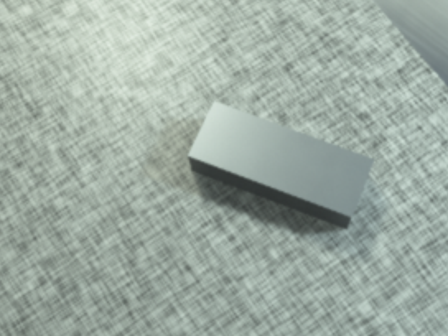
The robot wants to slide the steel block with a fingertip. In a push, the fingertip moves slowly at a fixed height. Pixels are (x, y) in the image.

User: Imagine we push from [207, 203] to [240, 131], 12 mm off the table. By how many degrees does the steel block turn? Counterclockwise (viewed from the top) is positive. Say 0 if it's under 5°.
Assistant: -40
